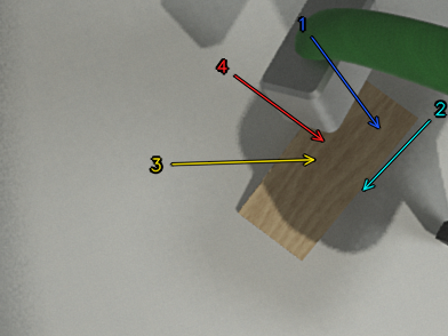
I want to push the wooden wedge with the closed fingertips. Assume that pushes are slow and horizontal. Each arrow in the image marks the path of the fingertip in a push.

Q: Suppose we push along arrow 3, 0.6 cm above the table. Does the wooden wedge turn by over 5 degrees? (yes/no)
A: yes
